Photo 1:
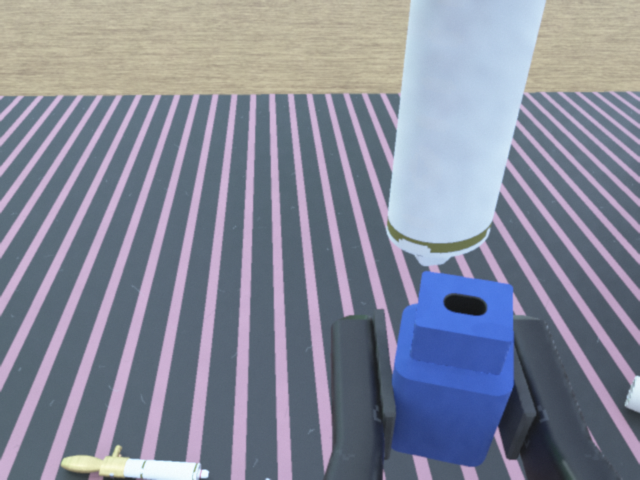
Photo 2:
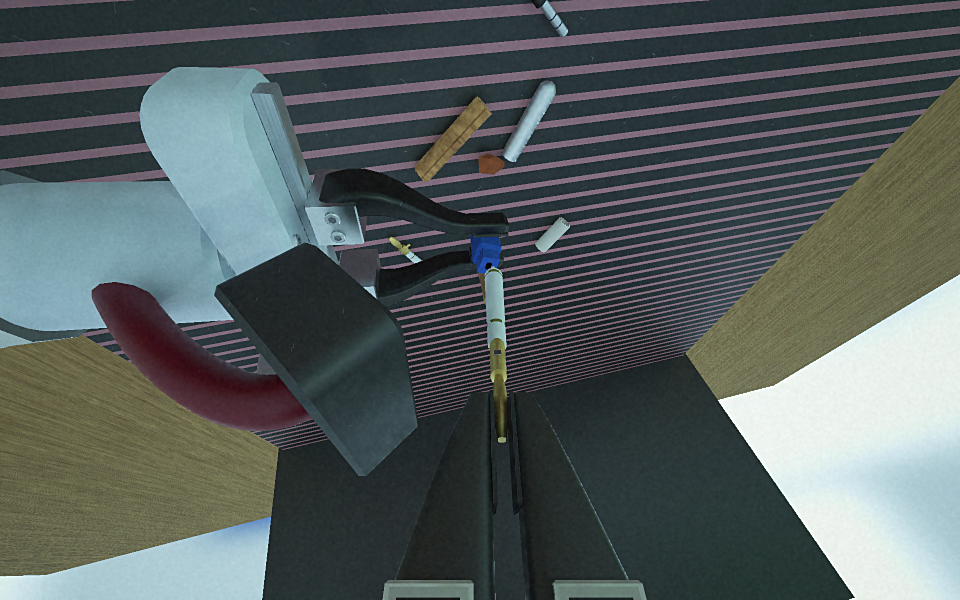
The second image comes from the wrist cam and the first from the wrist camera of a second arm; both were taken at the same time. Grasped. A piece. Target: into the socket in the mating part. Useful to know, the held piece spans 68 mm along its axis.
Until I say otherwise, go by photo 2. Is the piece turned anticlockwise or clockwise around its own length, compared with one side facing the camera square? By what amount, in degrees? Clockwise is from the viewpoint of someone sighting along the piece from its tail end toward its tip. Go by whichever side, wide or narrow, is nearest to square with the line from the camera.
Unclear from this view: probably between 22.0 degrees clockwise and 17.0 degrees anticlockwise. I'd look again from closer, or from another side.

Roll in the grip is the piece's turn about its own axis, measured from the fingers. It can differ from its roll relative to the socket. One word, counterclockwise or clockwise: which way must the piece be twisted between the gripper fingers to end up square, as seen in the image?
clockwise

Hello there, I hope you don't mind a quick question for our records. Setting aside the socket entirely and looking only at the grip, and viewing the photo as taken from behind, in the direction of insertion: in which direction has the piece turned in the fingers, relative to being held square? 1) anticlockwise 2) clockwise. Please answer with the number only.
1

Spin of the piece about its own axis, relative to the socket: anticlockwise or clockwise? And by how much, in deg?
Anticlockwise, 21.5 degrees

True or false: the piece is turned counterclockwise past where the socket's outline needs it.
True

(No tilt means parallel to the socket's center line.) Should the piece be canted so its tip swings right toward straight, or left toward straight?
Left

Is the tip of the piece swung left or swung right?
It's swung right.

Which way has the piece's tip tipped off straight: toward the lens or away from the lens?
Away from the lens, by 1.7°.

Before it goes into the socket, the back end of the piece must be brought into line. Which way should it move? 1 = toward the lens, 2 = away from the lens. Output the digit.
2

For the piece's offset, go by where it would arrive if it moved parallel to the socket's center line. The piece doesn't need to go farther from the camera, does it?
Yes, it does.
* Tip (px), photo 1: (432, 259)
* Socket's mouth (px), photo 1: (465, 304)
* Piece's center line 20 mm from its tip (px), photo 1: (464, 73)
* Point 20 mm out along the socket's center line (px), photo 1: (506, 133)
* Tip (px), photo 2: (493, 268)
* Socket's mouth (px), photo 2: (488, 266)
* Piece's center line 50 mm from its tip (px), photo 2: (499, 381)
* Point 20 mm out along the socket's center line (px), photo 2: (493, 302)
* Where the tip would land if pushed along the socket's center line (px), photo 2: (491, 259)
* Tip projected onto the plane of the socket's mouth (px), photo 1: (426, 297)

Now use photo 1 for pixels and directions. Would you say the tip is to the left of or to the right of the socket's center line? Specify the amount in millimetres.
Left, 3.9 mm

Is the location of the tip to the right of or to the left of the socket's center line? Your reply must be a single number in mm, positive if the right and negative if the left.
-3.9
